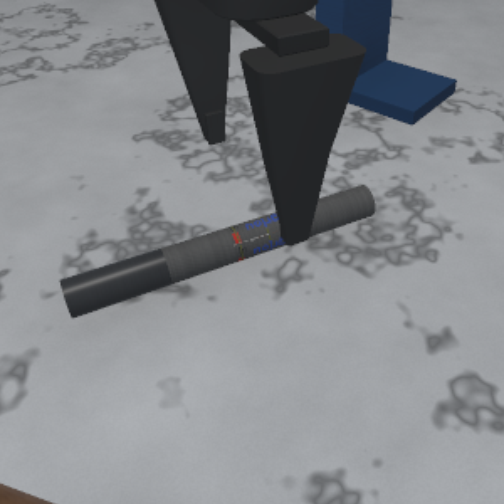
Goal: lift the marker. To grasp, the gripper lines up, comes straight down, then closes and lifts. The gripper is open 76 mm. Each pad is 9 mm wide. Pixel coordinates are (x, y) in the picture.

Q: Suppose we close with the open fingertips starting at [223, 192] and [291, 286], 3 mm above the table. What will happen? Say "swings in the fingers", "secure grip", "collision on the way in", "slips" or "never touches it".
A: secure grip
